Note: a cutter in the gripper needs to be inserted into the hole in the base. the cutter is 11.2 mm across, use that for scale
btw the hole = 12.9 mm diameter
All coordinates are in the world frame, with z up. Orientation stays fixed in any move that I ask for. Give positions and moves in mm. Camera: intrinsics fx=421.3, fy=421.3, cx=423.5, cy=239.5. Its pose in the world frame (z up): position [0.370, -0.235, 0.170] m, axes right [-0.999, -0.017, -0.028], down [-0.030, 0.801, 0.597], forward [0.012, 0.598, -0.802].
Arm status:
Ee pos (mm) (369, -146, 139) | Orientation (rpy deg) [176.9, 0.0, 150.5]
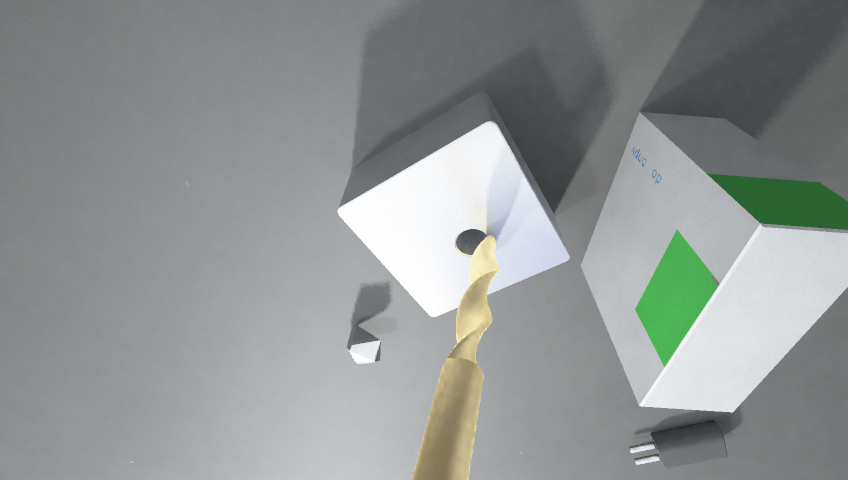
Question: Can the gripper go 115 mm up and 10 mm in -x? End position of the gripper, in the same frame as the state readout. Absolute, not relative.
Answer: (359, -146, 254)

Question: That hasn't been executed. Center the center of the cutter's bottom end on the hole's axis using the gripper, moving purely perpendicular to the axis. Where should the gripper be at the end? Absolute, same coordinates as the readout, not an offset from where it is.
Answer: (375, -146, 139)
